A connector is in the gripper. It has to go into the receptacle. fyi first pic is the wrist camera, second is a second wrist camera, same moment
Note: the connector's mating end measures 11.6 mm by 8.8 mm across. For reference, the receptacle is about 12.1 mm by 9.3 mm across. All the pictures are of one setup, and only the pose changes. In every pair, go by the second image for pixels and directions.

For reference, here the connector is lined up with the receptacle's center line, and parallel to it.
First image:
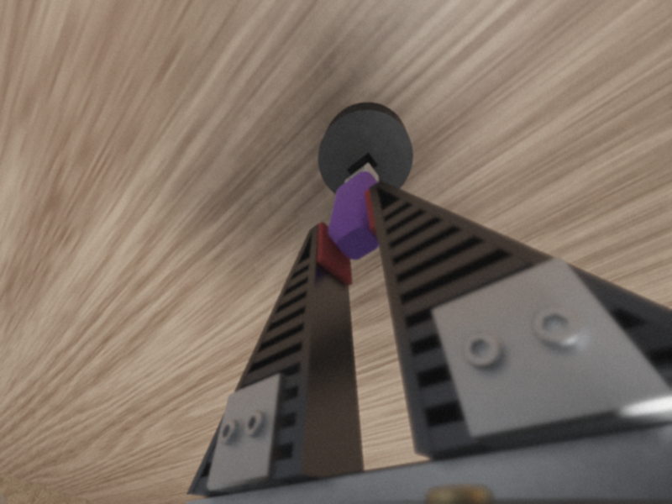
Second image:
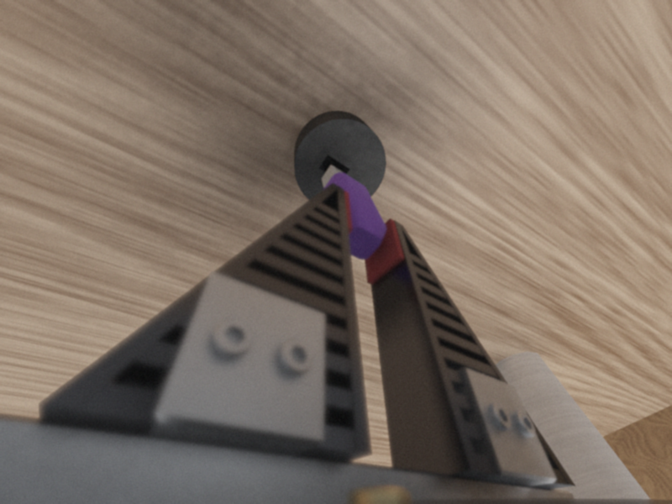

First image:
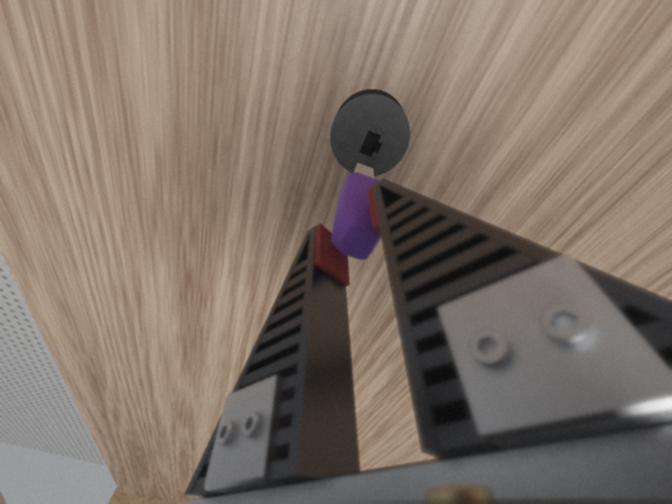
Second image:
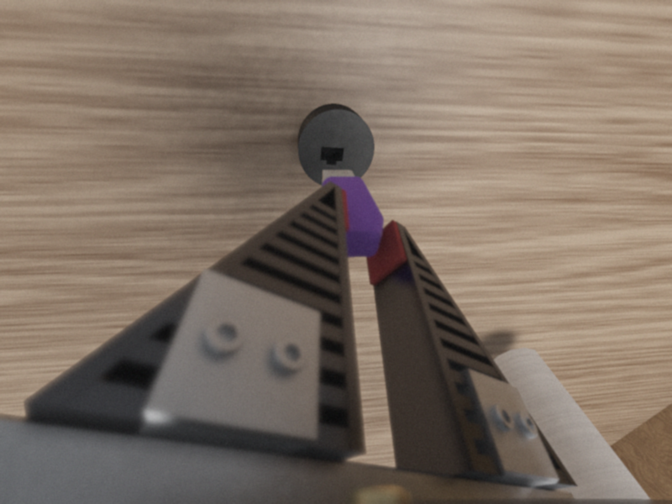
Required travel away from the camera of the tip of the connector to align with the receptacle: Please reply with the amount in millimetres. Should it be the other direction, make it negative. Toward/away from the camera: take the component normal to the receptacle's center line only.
4

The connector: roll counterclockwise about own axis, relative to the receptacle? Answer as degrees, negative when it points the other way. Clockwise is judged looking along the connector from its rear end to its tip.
1.8

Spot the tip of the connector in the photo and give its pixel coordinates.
(336, 177)

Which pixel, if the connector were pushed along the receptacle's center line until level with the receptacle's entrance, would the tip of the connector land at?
(326, 147)

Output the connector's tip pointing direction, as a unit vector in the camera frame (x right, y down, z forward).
[-0.13, -0.59, 0.80]
